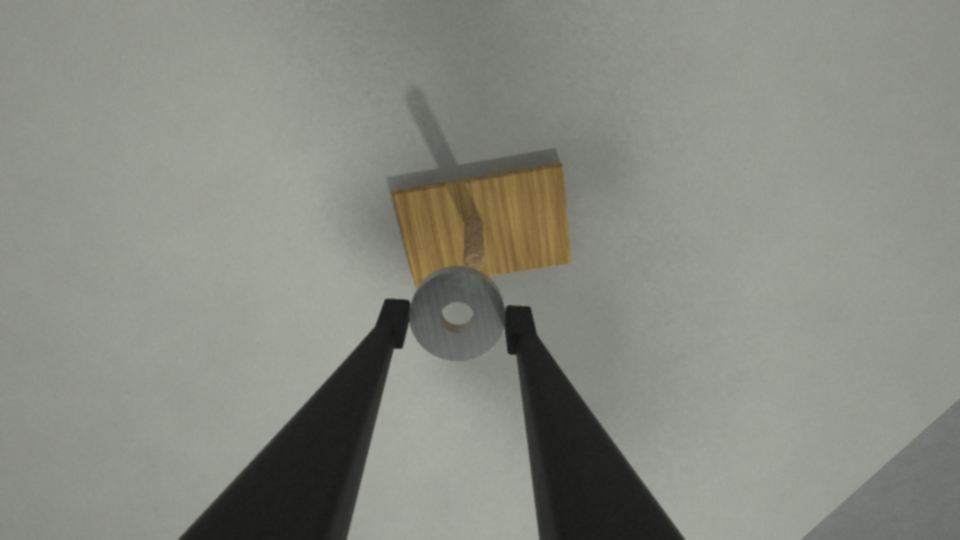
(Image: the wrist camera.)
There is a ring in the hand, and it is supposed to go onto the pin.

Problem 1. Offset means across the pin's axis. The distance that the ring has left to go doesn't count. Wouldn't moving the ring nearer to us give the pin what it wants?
No

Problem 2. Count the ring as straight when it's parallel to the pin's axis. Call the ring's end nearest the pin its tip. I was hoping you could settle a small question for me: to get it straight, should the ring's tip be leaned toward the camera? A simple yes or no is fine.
Yes

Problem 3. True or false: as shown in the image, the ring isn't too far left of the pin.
False

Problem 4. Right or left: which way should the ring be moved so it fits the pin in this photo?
right
